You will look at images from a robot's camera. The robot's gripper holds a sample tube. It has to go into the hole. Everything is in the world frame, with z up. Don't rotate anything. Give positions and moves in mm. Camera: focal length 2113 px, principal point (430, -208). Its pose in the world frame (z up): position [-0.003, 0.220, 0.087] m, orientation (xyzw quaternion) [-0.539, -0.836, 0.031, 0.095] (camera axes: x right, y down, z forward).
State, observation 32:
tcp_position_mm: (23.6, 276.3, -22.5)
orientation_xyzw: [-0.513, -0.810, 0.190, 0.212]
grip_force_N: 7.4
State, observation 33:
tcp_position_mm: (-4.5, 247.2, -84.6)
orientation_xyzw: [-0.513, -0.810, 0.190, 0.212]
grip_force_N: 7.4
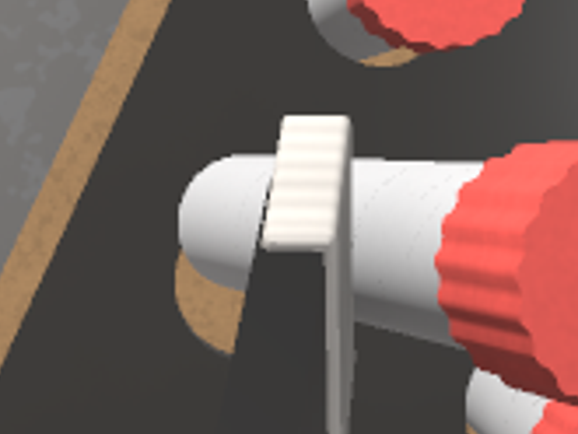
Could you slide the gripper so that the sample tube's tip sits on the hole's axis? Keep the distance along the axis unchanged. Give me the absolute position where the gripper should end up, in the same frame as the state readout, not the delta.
(1.1, 252.0, -84.6)

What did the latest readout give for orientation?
[-0.513, -0.810, 0.190, 0.212]

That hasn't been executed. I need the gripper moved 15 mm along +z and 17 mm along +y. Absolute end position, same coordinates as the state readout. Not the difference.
(-4.5, 264.2, -69.6)
